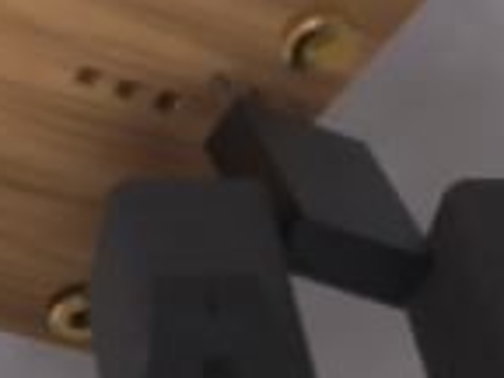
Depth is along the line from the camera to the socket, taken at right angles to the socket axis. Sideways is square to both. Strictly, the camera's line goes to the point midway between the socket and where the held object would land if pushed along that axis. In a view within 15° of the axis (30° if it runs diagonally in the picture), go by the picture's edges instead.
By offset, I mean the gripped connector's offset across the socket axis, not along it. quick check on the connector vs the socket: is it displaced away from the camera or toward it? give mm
away from the camera, 3.9 mm
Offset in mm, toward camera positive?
-3.9 mm
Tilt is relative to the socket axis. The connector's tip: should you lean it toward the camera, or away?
toward
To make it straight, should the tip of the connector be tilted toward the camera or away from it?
The tip should be tilted 7.8° toward the camera.
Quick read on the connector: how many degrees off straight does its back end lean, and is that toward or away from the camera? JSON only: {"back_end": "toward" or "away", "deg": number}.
{"back_end": "toward", "deg": 7.8}
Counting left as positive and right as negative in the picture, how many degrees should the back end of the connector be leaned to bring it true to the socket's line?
6.7°
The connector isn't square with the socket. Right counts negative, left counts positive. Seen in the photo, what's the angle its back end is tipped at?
-6.7°
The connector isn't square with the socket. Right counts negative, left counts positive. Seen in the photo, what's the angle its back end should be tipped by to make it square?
6.7°
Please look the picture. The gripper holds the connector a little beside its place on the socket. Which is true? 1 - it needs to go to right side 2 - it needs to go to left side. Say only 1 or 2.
2
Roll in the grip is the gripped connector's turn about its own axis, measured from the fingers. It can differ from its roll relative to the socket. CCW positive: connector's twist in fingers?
-24.9°
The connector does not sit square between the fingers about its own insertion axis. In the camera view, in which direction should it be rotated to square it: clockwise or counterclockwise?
Counterclockwise
